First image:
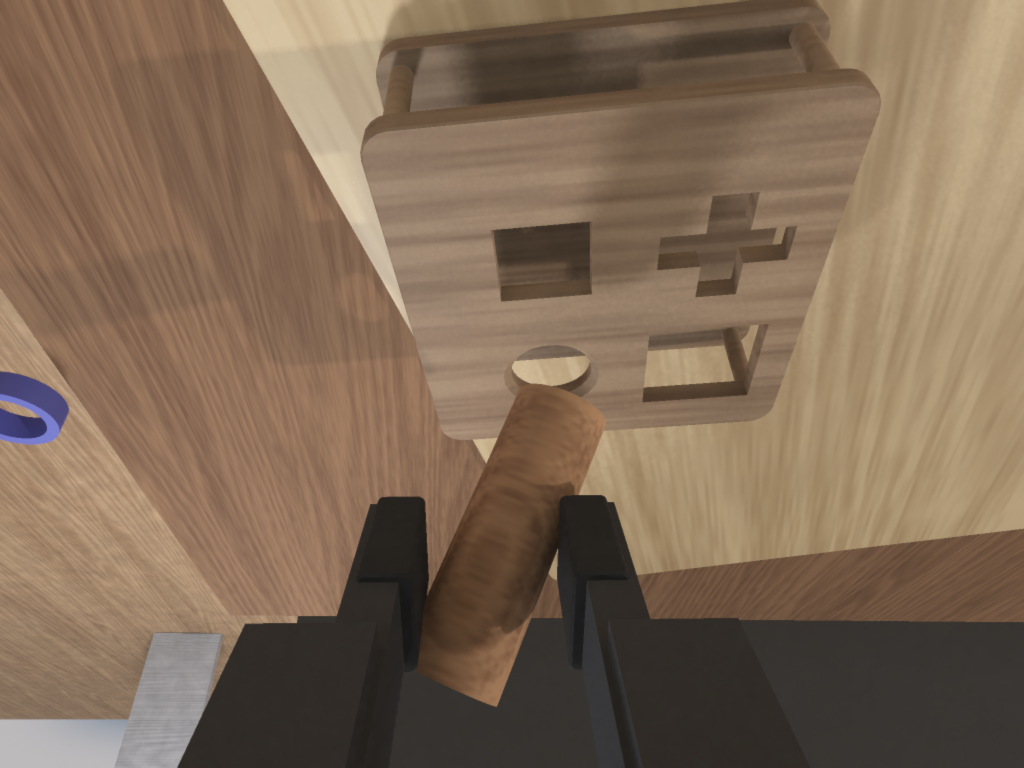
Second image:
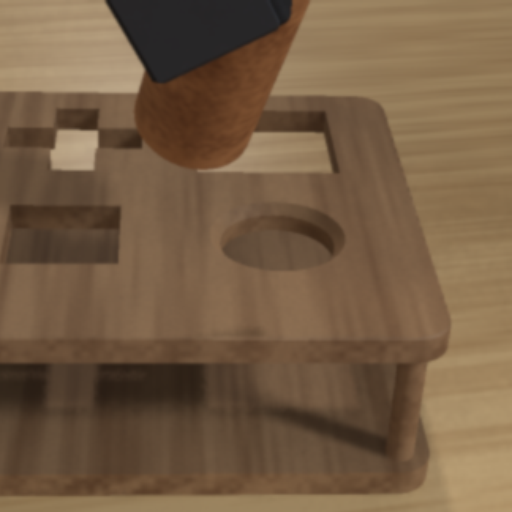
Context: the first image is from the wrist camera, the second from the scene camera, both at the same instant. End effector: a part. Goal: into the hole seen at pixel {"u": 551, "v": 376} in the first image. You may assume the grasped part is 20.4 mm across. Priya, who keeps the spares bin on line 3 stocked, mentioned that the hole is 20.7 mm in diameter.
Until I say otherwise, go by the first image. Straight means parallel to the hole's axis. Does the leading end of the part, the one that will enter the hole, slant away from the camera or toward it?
toward
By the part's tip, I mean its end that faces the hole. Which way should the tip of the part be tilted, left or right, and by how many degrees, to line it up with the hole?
Left, 25 degrees
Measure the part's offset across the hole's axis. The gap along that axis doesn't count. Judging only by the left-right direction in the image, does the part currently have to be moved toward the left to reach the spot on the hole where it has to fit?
Yes
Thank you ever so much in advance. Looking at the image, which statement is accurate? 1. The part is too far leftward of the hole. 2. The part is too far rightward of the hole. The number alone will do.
2
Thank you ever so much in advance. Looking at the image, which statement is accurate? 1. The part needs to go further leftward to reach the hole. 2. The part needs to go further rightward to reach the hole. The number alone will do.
1
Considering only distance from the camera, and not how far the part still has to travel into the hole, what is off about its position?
It is too close to the camera
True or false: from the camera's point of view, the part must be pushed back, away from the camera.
True
